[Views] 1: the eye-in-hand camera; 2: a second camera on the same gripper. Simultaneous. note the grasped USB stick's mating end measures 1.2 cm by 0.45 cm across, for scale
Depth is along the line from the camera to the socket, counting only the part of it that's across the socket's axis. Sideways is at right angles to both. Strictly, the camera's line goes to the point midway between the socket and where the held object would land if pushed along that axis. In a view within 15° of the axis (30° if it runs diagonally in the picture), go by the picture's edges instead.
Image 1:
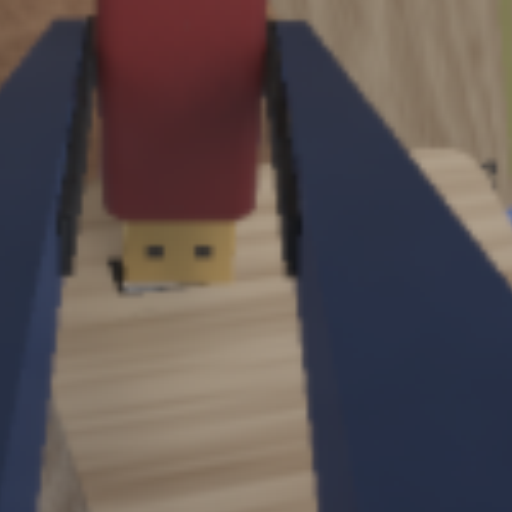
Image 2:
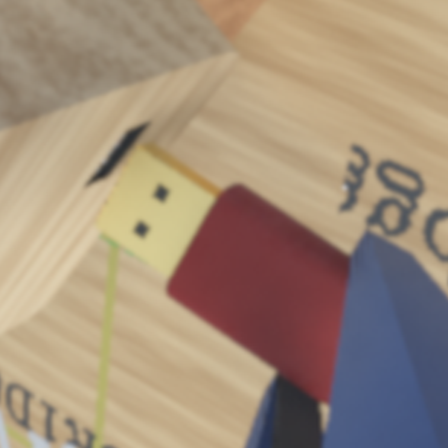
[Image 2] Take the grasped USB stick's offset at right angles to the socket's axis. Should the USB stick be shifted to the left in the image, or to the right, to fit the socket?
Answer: It should be shifted to the right.

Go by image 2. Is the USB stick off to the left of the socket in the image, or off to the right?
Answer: It's off to the left.

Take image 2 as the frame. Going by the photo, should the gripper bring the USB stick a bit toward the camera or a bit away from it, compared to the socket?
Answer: A bit away from the camera, 2 mm.

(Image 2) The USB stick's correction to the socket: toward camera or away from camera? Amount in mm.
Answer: Away from camera, 2 mm.

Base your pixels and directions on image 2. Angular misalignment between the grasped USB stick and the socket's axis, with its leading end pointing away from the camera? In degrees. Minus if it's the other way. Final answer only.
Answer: 1

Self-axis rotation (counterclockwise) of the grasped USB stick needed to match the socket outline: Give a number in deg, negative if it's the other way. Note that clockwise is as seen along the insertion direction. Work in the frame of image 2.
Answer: 20

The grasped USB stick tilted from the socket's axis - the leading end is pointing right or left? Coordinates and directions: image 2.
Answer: left

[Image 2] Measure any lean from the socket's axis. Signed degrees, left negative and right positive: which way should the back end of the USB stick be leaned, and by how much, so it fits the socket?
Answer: -18°
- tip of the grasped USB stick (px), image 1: [178, 270]
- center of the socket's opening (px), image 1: [163, 271]
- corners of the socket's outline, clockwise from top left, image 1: [106, 259], [205, 248], [219, 283], [118, 296]
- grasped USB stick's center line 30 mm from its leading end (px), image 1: [180, 70]
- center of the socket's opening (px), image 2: [116, 154]
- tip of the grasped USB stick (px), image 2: [121, 183]
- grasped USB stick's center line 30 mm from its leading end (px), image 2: [323, 320]
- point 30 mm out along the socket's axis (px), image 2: [262, 345]
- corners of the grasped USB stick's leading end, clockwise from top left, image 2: [136, 144], [150, 140], [107, 219], [92, 226]
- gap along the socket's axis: 4 mm
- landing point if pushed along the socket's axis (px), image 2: [104, 159]
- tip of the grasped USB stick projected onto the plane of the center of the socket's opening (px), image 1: [169, 288]

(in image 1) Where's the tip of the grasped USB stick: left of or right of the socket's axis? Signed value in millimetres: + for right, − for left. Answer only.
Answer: 2

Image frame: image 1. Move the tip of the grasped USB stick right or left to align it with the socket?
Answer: left
